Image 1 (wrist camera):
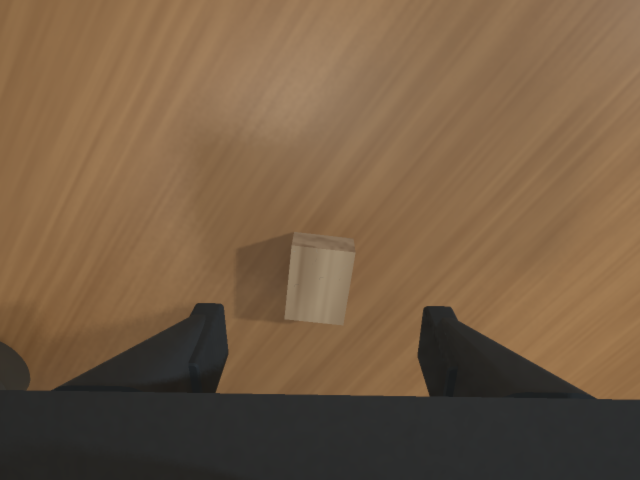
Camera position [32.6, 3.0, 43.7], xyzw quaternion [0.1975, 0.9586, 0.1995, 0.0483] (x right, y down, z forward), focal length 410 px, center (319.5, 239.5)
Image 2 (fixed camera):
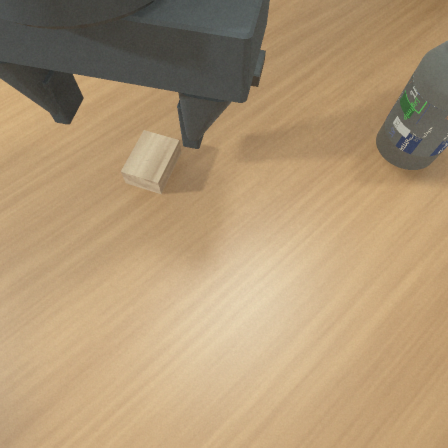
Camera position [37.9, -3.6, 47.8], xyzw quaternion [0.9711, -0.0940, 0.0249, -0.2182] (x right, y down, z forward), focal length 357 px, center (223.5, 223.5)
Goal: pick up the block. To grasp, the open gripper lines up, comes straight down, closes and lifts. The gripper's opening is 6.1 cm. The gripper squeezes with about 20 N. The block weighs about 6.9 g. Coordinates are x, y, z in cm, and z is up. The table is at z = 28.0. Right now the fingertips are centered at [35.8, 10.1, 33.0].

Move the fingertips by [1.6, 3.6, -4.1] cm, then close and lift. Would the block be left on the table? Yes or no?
Yes

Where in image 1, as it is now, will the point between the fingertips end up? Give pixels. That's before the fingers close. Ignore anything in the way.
[323, 347]

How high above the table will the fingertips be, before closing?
0.9 cm
